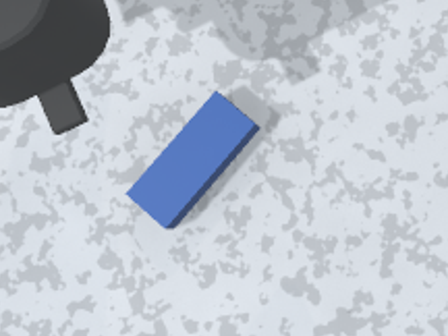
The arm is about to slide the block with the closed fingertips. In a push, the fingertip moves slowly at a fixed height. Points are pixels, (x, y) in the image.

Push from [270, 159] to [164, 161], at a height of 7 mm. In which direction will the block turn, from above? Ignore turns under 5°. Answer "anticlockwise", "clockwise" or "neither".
anticlockwise
